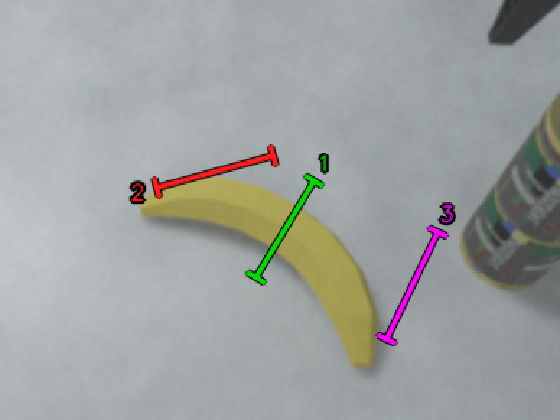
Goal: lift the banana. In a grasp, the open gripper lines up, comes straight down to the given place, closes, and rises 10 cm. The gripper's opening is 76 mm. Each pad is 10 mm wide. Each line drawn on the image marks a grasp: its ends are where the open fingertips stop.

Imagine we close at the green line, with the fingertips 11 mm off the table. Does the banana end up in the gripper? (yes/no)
yes
